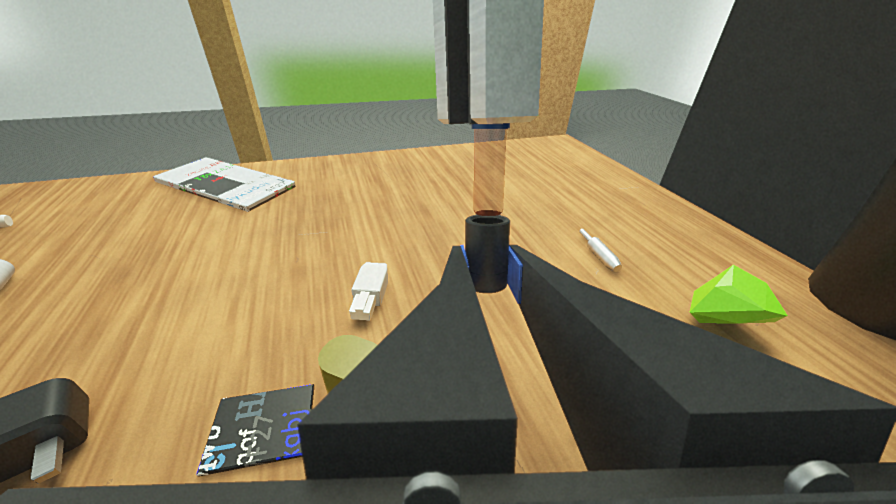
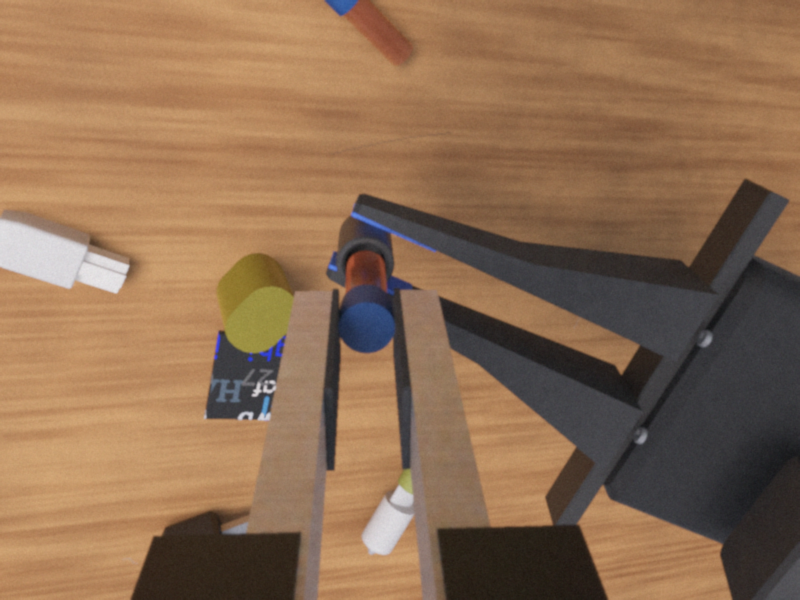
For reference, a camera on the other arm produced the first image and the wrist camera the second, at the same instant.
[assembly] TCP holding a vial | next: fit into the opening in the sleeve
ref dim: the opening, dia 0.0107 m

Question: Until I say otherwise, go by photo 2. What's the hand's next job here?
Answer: It's lined up and straight, so slide it straight in.
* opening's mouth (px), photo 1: [487, 219]
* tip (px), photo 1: [488, 212]
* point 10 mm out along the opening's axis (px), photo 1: [488, 189]
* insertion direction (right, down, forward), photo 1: [0.01, 0.94, 0.34]
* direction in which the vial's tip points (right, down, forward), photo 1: [0.01, 0.94, 0.34]
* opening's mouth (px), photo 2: [365, 264]
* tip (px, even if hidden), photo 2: [365, 267]
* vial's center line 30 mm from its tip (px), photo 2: [366, 315]
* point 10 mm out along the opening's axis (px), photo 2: [365, 278]
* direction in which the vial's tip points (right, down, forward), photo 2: [-0.05, -0.39, 0.92]
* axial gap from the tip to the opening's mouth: 2 mm
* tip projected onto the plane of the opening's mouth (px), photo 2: [365, 264]
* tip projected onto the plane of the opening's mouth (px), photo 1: [487, 219]
